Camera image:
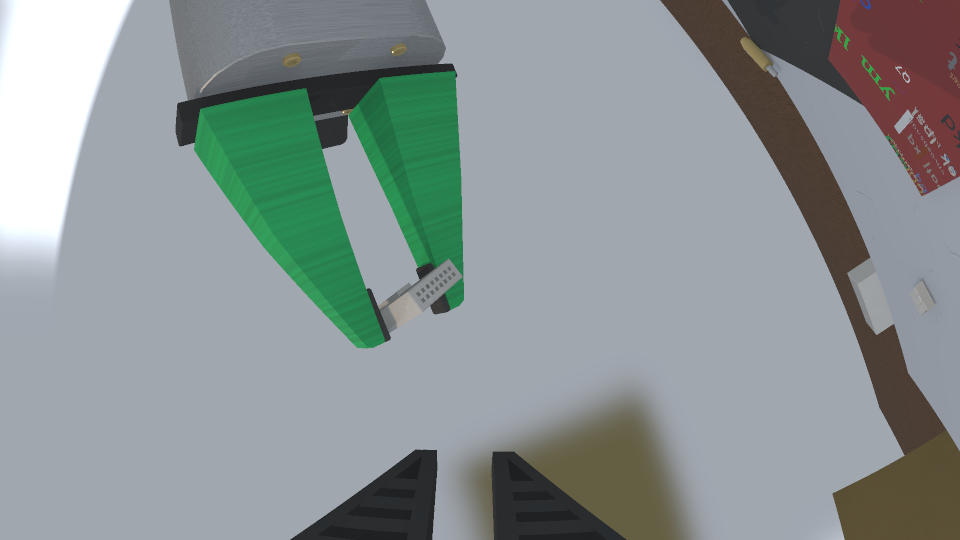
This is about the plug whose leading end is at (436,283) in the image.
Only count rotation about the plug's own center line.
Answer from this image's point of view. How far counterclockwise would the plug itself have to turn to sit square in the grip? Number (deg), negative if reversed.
-13
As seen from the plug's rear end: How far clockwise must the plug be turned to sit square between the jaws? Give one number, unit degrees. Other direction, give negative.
-13
